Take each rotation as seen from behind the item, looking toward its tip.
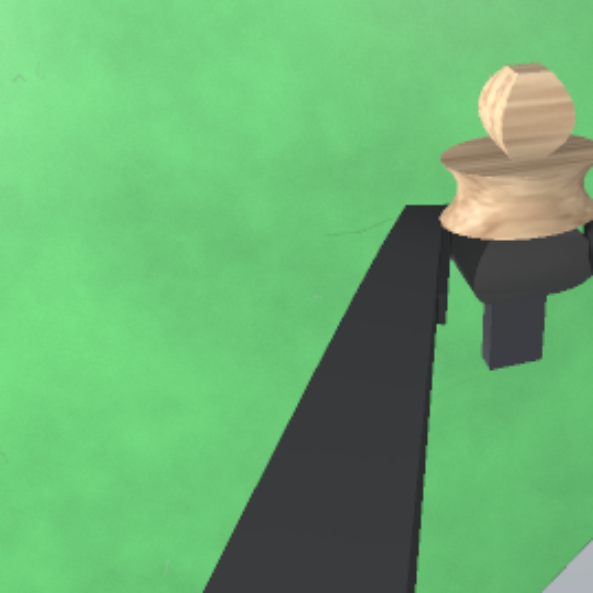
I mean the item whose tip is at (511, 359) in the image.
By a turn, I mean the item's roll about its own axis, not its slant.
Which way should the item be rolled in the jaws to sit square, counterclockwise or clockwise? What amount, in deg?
Clockwise, 21 degrees
